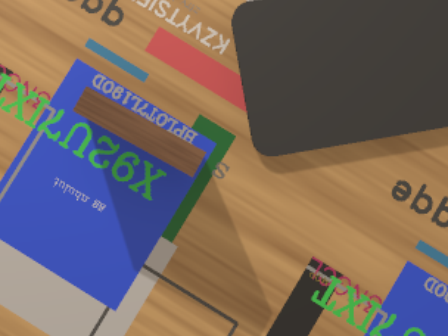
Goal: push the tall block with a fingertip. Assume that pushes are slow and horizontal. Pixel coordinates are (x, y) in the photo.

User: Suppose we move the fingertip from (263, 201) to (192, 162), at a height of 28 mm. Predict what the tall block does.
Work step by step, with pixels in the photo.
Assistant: In the photo, it goes mostly left.
The center of mass is at (142, 133).
The push's line passes through the center of mass.
Pushing left, through the center of mass, slides it with almost no turn.
Answer: It slides along with almost no turn.
